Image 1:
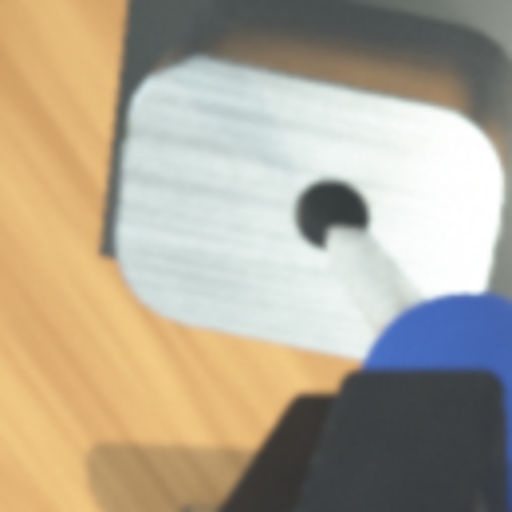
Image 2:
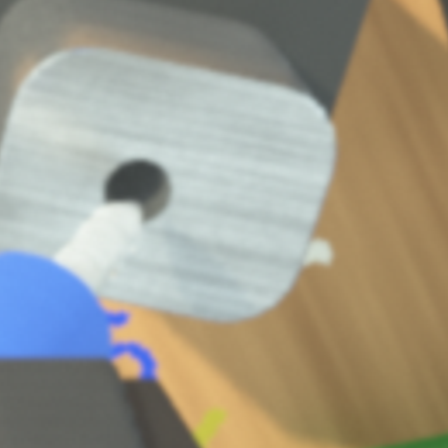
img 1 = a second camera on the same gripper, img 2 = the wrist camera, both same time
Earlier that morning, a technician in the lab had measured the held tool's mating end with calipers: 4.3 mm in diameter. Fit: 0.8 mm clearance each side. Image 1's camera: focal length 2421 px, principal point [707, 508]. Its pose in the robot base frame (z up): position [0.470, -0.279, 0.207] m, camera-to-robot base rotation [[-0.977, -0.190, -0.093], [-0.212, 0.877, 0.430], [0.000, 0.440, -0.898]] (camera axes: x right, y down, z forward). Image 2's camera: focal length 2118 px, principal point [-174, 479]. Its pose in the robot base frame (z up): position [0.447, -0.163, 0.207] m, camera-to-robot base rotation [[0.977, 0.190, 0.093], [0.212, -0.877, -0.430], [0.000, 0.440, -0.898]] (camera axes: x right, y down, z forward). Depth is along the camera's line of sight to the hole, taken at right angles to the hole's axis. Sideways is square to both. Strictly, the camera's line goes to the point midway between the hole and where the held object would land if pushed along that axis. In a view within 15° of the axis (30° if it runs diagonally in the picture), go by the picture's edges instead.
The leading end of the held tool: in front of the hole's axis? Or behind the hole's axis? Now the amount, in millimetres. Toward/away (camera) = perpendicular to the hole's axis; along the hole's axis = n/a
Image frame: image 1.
In front, 0.3 mm
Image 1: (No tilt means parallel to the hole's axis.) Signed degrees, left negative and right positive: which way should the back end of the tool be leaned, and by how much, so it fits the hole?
-20°
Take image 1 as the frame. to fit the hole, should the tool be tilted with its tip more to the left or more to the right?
right
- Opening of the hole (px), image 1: [332, 216]
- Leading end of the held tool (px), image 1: [333, 229]
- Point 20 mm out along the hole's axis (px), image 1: [290, 314]
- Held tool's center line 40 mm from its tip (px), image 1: [496, 438]
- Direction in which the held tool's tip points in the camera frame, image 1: [-0.37, -0.41, 0.83]
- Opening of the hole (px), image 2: [137, 191]
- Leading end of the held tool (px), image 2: [136, 205]
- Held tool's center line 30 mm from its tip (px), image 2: [31, 330]
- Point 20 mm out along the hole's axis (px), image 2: [171, 274]
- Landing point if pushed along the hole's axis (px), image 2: [131, 192]
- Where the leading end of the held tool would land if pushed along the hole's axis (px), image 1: [339, 215]
